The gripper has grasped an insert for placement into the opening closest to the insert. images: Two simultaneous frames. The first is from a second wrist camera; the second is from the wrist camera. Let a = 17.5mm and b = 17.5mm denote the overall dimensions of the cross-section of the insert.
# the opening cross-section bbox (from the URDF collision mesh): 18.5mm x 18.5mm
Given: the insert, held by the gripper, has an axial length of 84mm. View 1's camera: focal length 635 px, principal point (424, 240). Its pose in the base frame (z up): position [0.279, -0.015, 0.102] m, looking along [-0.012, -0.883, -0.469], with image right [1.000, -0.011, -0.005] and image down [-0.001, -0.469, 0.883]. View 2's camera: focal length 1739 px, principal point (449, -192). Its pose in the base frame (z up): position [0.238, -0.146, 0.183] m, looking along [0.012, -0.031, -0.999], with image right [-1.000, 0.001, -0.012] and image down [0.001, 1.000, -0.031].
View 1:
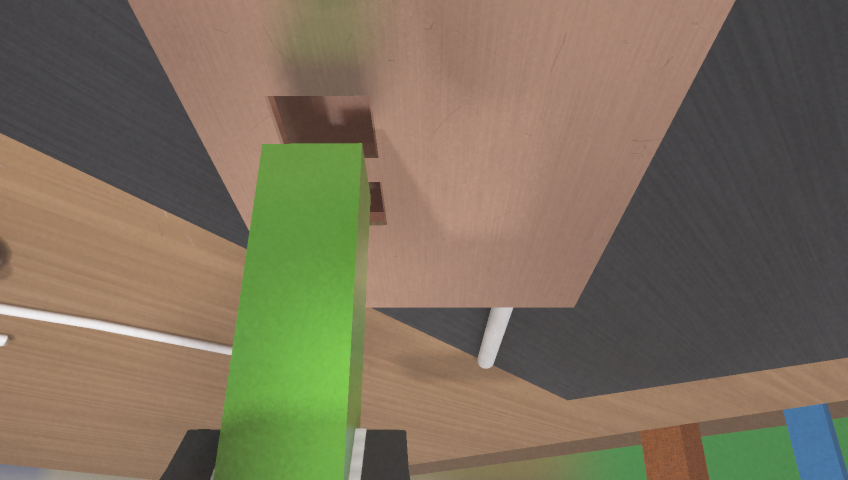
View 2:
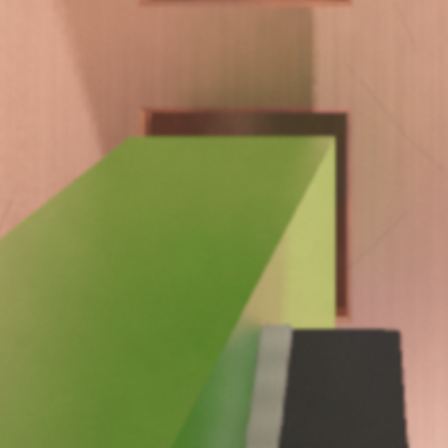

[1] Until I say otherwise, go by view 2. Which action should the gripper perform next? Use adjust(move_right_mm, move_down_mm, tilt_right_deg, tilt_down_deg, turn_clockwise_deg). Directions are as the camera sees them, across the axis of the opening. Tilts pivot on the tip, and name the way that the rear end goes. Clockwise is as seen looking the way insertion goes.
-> adjust(-0.2, -0.1, 0, 0, 0)

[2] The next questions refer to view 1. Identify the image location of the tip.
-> (319, 171)

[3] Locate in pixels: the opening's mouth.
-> (325, 129)

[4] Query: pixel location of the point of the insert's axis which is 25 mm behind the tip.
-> (308, 295)

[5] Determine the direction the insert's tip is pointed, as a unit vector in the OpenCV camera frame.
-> [0.00, -0.88, 0.47]

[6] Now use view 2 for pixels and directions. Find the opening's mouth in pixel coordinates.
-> (245, 215)

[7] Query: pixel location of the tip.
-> (232, 240)

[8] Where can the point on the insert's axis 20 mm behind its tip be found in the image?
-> (193, 299)

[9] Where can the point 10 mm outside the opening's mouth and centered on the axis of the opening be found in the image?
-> (229, 238)

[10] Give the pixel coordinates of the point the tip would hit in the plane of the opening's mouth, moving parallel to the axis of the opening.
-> (247, 216)

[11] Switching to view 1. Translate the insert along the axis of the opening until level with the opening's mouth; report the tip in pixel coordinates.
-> (324, 128)

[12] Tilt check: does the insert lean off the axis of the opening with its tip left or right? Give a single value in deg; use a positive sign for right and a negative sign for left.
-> -0.3
